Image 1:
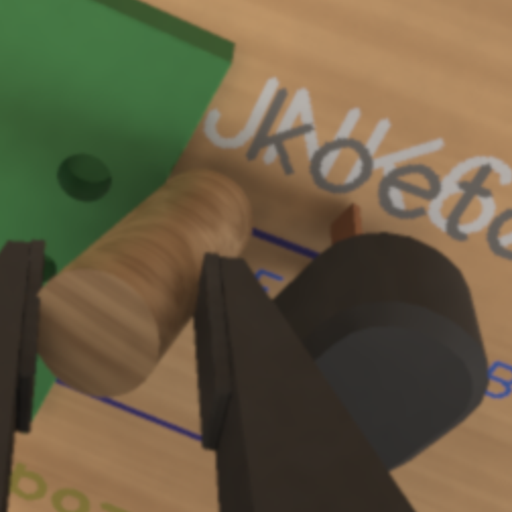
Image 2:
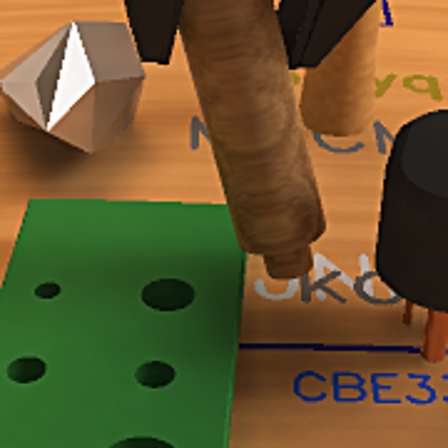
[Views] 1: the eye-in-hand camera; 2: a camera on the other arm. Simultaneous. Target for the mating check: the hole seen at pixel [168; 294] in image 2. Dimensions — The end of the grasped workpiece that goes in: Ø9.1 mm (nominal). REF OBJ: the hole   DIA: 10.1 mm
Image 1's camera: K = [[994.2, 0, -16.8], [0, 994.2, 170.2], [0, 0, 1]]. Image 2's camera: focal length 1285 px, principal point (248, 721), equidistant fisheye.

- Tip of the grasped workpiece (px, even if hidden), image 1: (213, 205)
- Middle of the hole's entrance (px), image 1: (84, 178)
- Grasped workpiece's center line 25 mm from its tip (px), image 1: (174, 247)
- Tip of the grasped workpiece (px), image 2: (290, 268)
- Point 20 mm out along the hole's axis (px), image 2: (166, 207)
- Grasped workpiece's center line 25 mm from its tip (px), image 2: (261, 151)
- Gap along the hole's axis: 2.1 mm
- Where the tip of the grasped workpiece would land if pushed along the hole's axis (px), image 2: (290, 277)
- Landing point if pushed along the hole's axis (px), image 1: (214, 199)
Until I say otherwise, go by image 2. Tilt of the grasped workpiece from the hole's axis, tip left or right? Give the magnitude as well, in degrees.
15 deg right
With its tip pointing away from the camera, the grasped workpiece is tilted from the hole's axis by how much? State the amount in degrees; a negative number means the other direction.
-9
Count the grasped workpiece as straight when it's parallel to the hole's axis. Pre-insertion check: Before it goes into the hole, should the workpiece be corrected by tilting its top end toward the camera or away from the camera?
Its top end should be tilted 9° toward the camera.
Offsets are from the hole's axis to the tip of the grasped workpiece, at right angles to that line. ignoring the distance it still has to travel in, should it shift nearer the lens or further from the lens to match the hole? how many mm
nearer the lens, 6.1 mm
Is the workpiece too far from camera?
Yes
